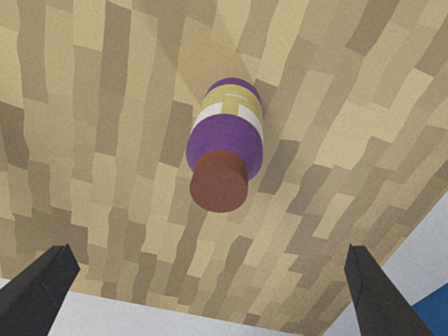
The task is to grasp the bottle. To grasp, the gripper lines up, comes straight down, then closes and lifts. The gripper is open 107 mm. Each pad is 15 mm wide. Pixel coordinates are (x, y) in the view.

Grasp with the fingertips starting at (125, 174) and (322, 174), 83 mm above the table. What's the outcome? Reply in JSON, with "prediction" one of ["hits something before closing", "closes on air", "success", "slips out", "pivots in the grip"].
{"prediction": "success"}
